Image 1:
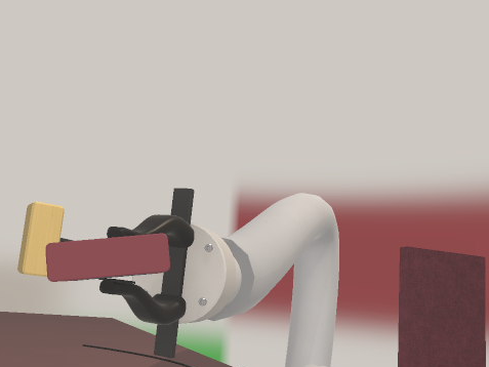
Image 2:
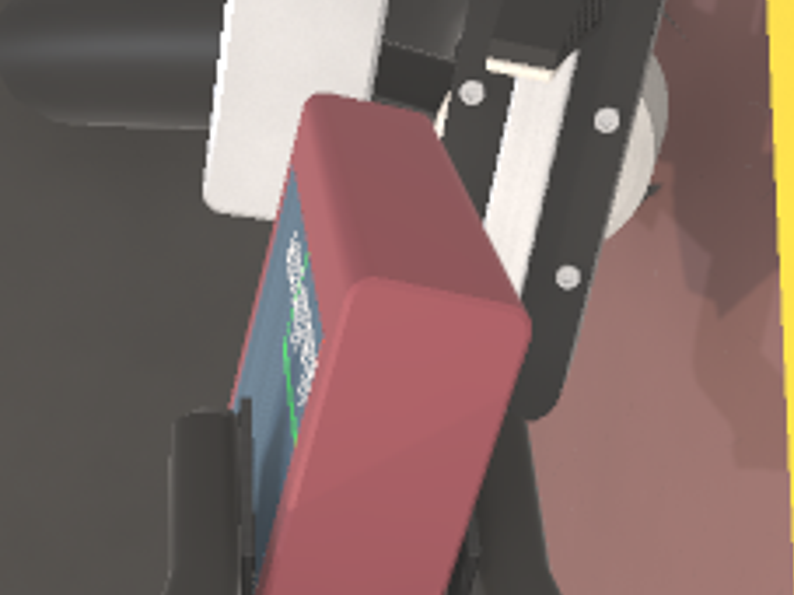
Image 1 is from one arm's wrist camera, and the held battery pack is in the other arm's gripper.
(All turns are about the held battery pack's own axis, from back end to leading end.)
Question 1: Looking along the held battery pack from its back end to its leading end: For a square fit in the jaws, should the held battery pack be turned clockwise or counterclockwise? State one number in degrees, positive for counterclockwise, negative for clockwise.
12

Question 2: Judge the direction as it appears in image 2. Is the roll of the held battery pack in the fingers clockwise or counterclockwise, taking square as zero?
clockwise

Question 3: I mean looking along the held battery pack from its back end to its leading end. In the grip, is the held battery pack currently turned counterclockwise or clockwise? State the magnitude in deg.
12 degrees clockwise

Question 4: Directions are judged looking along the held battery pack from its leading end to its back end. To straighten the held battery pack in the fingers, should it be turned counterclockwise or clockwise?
clockwise
